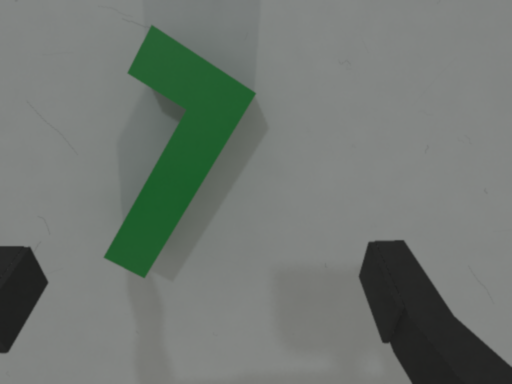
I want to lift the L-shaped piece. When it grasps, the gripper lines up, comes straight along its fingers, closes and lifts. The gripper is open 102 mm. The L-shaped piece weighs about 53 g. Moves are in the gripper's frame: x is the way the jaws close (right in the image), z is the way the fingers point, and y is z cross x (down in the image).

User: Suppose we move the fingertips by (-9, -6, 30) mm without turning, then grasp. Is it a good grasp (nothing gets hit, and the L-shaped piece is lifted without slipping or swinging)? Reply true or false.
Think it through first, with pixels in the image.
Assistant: Open fingertips: (49, 192) and (320, 189)
Their height above the table: 36 mm
Way in: clear.
Between the pads: nothing. They close 8 mm short of it.
Answer: false
